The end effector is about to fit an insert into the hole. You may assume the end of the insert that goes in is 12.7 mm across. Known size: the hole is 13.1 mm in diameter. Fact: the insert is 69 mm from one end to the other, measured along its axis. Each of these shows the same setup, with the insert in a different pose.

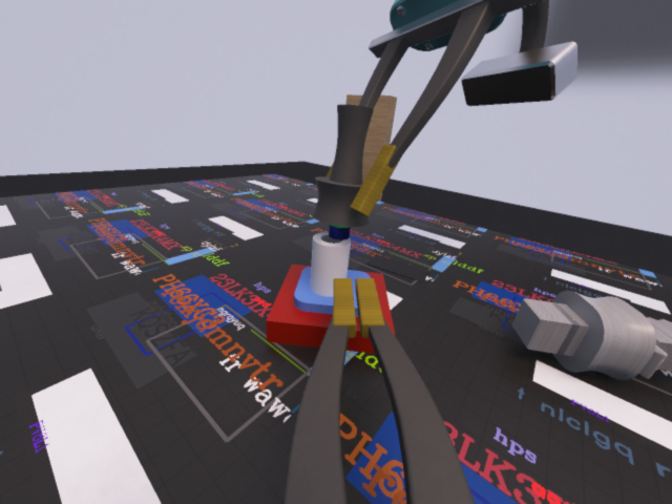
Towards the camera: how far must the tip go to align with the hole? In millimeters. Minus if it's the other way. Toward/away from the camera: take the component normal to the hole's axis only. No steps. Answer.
2.4
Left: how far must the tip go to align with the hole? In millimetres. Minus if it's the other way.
4.0
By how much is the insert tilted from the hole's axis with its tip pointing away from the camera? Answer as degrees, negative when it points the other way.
-4

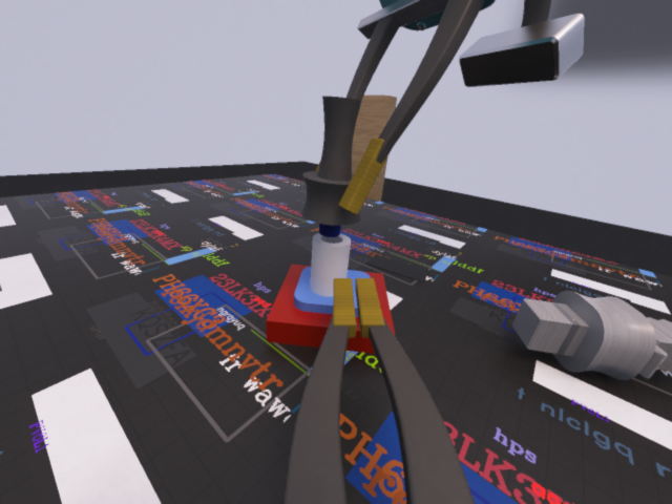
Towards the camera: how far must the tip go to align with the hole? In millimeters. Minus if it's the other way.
-0.5
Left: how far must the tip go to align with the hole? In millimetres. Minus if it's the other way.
-1.6
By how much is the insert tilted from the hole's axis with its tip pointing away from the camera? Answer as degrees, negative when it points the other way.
1

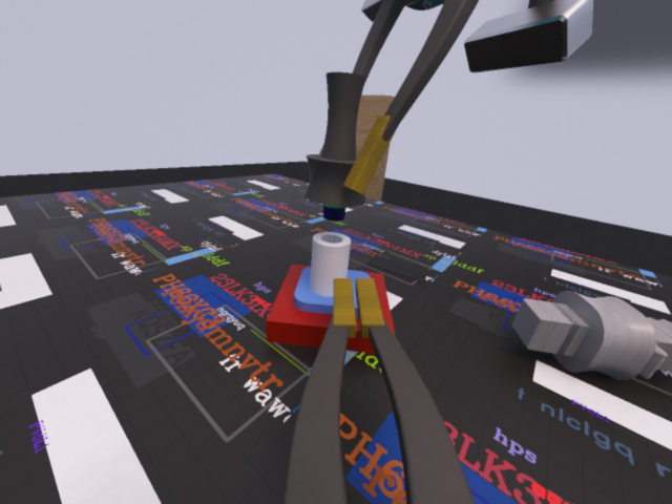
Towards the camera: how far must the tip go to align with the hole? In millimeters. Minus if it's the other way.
0.0
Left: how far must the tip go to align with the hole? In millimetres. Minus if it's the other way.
0.0
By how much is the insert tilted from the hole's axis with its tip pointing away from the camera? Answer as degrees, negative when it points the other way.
0

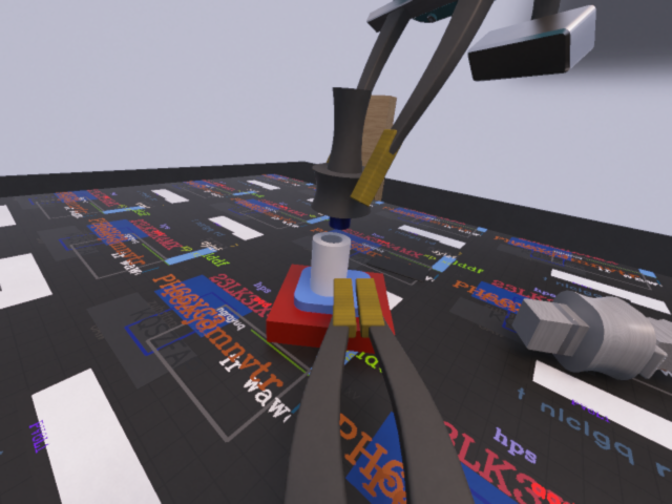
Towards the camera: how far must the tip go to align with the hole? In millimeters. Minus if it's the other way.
2.3
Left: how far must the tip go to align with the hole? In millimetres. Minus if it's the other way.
3.7
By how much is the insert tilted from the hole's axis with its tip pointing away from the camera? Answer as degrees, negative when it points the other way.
4

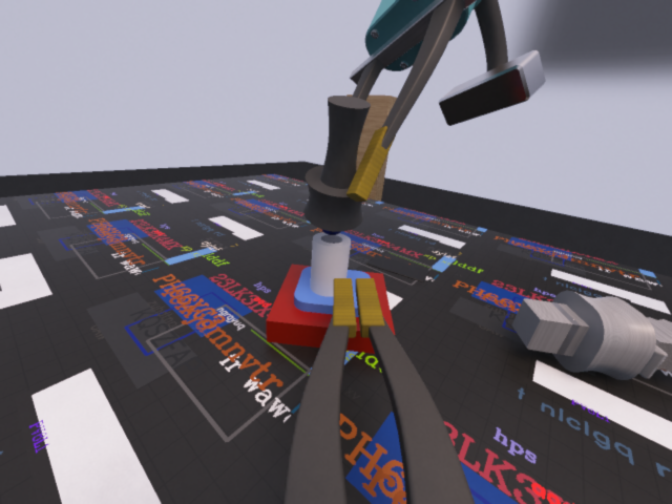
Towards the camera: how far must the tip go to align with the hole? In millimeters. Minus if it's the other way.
4.2
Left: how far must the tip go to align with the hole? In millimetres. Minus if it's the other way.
-0.8
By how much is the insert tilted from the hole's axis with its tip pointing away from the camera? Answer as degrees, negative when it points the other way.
17

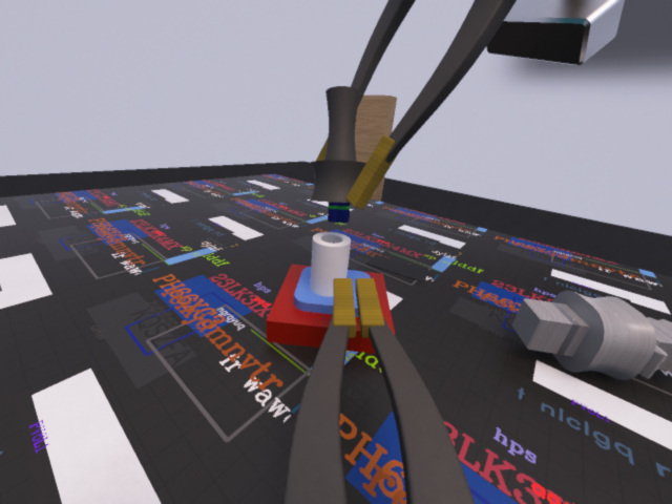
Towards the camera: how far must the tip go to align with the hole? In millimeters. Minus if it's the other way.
3.6
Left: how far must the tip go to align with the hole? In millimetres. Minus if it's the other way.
2.9
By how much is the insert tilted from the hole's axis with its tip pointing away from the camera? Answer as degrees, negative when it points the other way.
-13

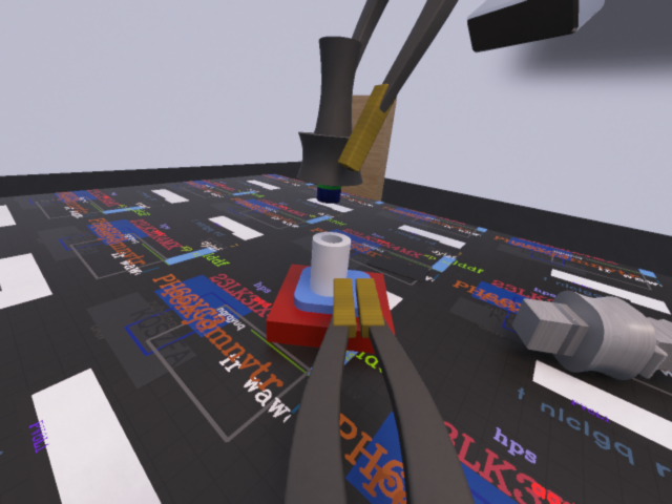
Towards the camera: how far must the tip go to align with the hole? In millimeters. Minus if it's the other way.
-5.8
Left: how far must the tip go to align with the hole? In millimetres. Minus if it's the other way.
-3.7
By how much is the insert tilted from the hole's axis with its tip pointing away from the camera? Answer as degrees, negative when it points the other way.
0

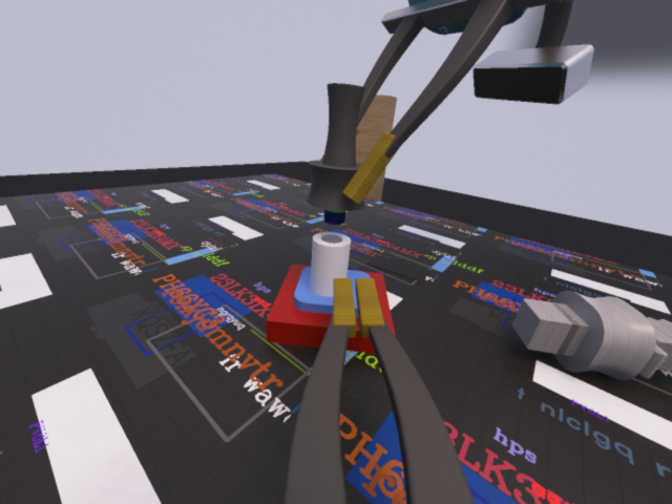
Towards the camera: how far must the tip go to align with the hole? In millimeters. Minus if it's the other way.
4.7
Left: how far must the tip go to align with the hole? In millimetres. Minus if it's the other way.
0.5
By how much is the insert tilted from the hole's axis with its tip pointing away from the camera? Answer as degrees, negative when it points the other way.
0
